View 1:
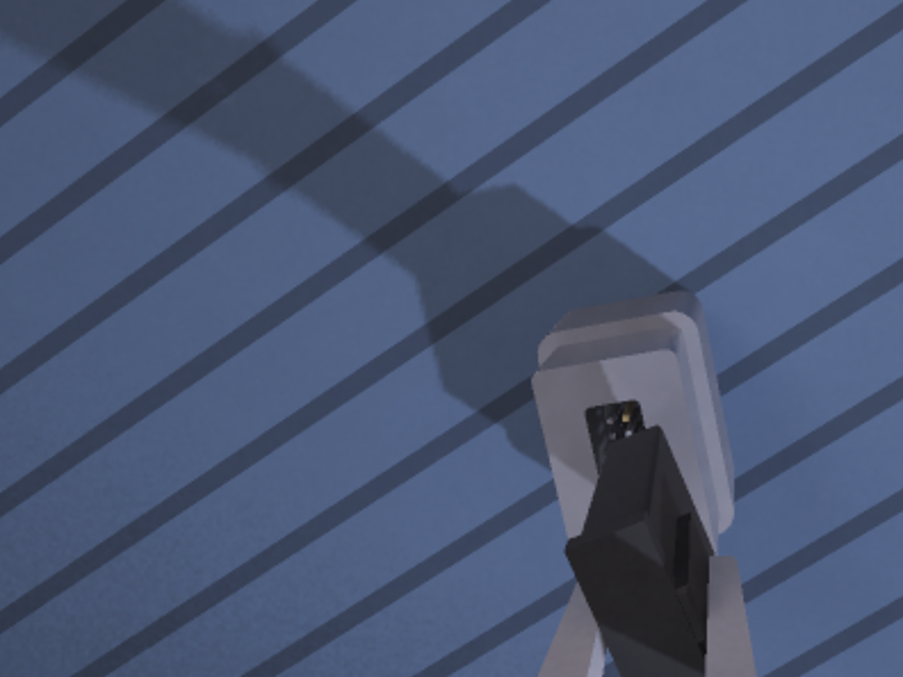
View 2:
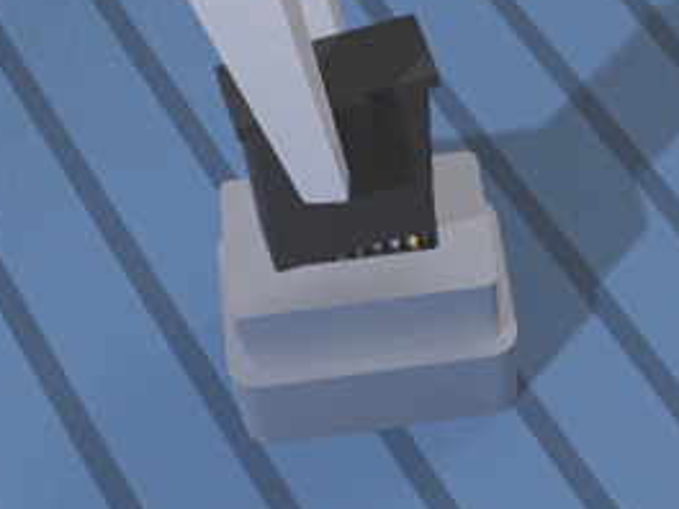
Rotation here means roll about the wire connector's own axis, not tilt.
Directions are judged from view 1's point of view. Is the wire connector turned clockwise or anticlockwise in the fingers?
Anticlockwise
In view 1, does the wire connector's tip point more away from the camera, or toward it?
Away
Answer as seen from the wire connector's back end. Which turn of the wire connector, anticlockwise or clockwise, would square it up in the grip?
Clockwise
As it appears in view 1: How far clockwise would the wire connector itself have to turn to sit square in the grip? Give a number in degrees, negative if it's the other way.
20
